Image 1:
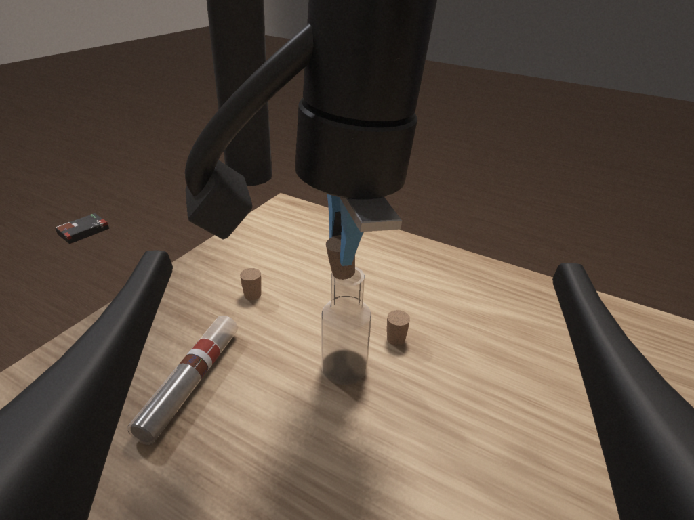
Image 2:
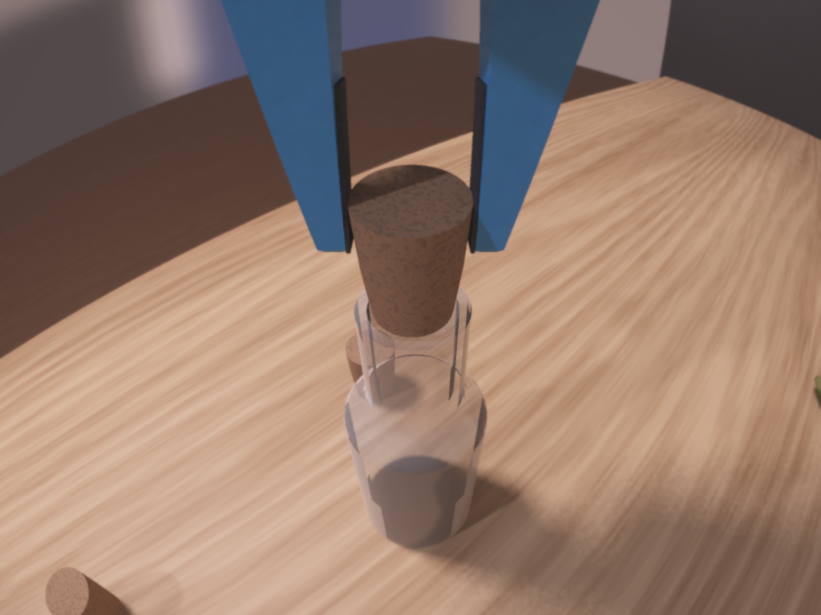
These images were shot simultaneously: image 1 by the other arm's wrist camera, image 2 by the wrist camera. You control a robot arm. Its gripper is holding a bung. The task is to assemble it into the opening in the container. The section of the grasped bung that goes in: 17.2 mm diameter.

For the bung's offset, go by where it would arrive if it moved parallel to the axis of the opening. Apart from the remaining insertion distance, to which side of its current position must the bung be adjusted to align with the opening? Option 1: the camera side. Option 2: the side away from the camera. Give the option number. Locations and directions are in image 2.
2
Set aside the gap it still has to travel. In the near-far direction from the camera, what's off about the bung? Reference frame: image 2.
It's too near the camera.
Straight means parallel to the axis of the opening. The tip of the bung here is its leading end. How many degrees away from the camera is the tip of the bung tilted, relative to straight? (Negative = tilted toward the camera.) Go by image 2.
7°
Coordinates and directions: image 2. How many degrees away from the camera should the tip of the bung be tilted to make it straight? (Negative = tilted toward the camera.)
-7°
